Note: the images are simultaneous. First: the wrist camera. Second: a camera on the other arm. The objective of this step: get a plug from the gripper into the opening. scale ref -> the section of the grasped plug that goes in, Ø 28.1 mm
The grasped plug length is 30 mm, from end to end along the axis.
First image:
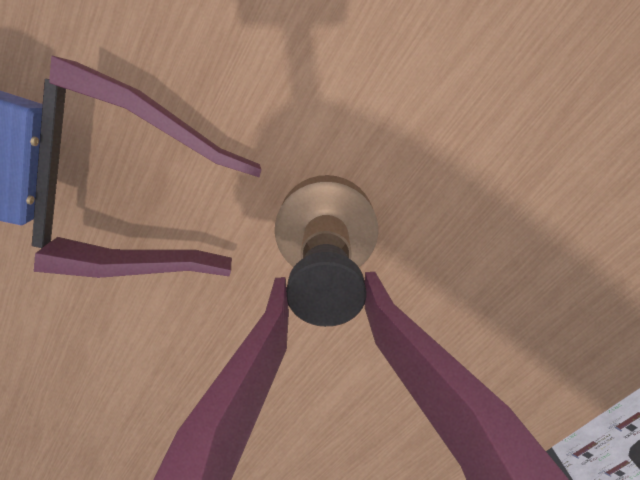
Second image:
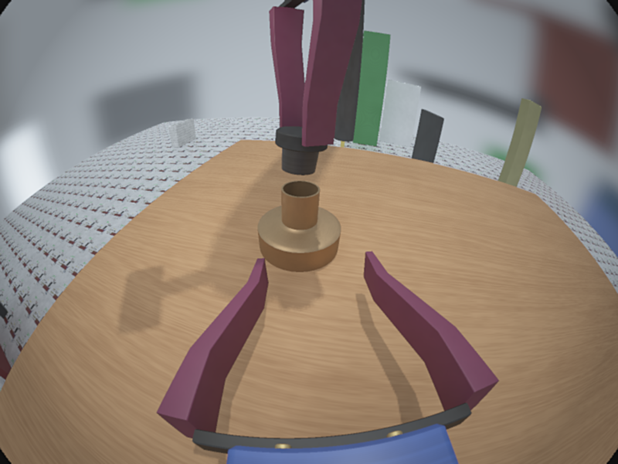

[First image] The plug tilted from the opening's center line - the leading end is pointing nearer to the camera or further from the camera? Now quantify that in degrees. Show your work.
Leading end at [326, 264]
30 mm back along its center line: [326, 297]
If it were straight, that would be at [325, 293]
The difference has a component of 4.2 px further from the camera
At about 1.75 px/mm, that's 4.2 / 1.75 = 2.4 mm
Its back end leans asin(2.4 / 30) = 5° that way, so its leading end points nearer to the camera
Answer: Nearer, 5°
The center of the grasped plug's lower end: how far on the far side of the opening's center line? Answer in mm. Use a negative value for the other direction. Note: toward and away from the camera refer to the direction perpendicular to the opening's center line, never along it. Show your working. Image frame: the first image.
The first image: leading end at [326, 264], opening at [325, 254]
The second image: leading end at [298, 169], opening at [300, 188]
Let g be the gap along the axis, d the offset away from the first image's camera, and s the offset to the right in the first image
s ≈ 0.2 mm
In the first image it looks 5.4 mm out along the axis: 0.43 g + 0.9 d = 5.4
In the second image it looks 15.1 mm out along the axis: 0.9 g + 0.17 d + 0.41 s = 15.1
Solving: g = 17.1 mm, d = -2.2 mm
Answer: -2.2
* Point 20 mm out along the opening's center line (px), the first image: [325, 270]
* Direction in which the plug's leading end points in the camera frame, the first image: [0.03, -0.47, 0.88]
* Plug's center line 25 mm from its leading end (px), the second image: [301, 137]
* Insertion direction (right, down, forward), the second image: [-0.05, 0.80, 0.60]
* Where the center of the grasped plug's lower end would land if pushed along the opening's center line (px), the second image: [297, 188]
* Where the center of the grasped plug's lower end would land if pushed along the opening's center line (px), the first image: [326, 251]
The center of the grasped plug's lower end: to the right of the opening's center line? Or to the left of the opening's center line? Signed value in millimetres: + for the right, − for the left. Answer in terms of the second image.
-2.2
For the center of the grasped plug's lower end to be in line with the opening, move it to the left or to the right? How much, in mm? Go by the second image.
Right, 2.2 mm
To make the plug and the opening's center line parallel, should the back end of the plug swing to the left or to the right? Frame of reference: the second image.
Left
